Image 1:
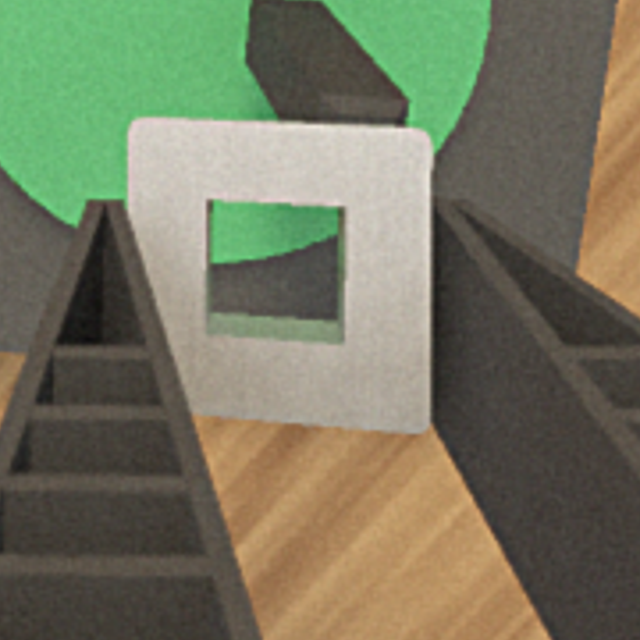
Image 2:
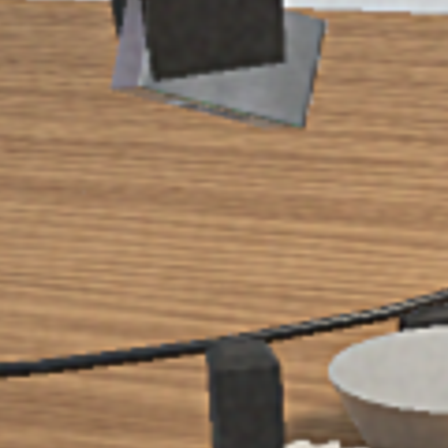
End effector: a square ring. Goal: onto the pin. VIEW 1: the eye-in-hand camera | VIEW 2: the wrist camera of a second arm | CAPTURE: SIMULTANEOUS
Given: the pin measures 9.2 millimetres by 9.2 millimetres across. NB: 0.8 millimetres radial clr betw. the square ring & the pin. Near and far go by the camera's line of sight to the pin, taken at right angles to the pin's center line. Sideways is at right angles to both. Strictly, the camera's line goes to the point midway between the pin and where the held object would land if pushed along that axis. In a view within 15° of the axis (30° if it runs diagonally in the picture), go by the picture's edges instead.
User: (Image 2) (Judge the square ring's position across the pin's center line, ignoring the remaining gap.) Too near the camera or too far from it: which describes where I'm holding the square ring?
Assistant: Too far from it.

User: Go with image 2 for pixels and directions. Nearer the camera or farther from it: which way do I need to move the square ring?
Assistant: Nearer the camera.

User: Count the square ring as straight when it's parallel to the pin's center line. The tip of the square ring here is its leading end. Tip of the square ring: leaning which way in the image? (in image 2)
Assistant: Left

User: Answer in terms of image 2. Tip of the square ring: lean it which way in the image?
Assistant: Right

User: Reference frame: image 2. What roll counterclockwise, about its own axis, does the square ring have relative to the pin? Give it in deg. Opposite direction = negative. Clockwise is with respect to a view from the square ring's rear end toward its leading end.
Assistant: 3.5

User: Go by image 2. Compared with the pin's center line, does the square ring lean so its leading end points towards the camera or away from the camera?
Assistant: towards

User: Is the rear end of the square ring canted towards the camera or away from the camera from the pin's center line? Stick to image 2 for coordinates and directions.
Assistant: away
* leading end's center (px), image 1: (274, 255)
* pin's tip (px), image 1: (364, 143)
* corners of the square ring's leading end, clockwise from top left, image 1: (142, 117), (414, 127), (414, 402), (137, 379)
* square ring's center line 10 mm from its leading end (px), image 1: (274, 265)
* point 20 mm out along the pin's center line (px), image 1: (415, 213)
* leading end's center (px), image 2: (205, 109)
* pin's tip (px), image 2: (242, 347)
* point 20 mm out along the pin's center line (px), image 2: (234, 203)
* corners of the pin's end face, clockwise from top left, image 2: (217, 343), (260, 339), (267, 352), (224, 355)
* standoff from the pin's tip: 30 mm
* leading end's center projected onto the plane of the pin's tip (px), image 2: (218, 318)
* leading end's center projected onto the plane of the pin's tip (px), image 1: (223, 144)
